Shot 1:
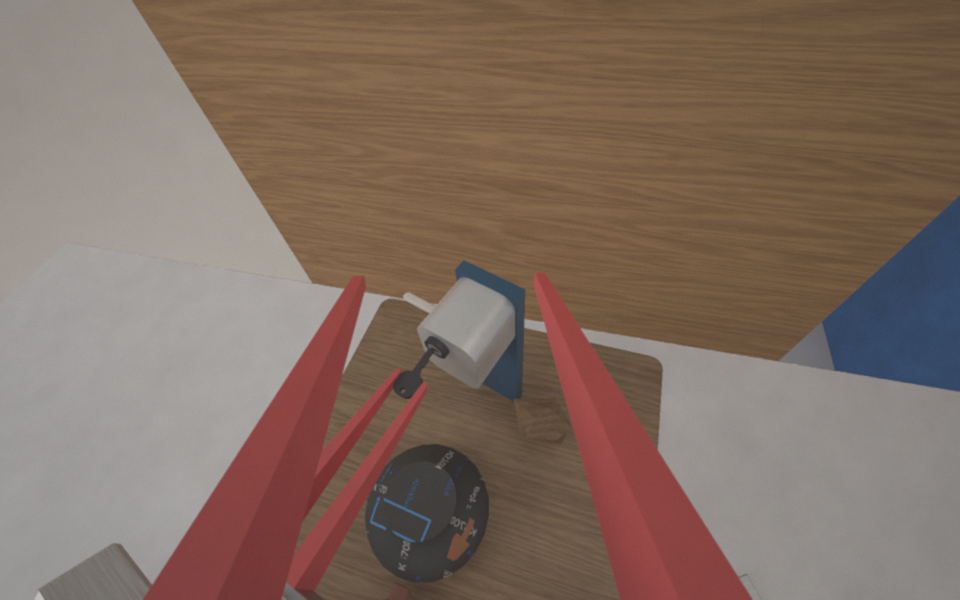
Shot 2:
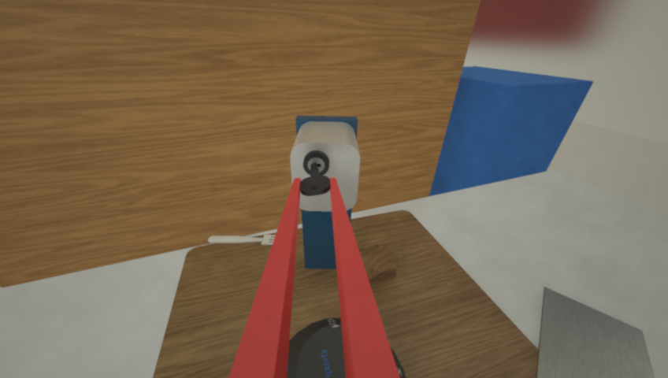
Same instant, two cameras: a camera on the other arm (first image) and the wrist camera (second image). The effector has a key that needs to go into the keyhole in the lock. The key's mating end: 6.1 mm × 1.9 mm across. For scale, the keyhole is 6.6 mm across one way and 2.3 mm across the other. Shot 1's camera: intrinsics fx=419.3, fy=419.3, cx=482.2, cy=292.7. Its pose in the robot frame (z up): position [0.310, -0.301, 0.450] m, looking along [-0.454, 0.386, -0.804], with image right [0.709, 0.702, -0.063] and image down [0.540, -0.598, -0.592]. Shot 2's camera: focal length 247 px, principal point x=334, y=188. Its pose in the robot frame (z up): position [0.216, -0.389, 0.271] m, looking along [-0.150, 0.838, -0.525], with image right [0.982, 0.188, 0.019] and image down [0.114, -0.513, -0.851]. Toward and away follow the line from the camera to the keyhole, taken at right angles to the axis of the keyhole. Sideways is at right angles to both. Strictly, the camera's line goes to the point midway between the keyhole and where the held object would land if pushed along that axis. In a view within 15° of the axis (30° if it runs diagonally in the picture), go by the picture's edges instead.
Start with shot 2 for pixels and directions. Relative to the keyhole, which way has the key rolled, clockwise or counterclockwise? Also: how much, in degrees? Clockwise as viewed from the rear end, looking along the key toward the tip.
Hard to tell from this view: probably between 6° clockwise and 24° counterclockwise. A closer look or another angle would help.
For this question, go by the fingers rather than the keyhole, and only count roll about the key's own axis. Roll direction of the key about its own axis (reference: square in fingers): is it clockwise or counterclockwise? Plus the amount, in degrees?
Can't tell exactly from this view: somewhere between 11° clockwise and 20° counterclockwise. A closer look or another angle would help.
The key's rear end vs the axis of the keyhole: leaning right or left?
Right
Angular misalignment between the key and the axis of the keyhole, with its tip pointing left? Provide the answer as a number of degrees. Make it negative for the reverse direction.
+4
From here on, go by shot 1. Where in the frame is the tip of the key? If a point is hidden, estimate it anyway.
x=433, y=348
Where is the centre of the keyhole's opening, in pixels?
x=434, y=349
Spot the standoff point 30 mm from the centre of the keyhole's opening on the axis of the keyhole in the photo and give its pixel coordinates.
x=407, y=383
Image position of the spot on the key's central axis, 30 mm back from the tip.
x=408, y=383
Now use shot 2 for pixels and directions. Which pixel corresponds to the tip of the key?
x=315, y=163
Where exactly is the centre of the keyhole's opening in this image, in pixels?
x=316, y=165
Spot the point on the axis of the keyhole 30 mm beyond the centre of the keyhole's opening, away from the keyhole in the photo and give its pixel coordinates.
x=313, y=187
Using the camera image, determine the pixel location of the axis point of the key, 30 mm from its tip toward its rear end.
x=315, y=185
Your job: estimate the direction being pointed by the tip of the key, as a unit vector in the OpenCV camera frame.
[-0.07, -0.53, 0.85]
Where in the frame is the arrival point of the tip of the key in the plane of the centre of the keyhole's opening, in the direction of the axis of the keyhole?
x=315, y=163
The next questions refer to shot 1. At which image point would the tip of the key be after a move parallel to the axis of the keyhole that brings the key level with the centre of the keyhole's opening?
x=433, y=348
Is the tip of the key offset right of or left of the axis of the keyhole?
Left
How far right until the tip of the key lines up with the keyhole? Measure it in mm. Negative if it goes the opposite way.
+1.3
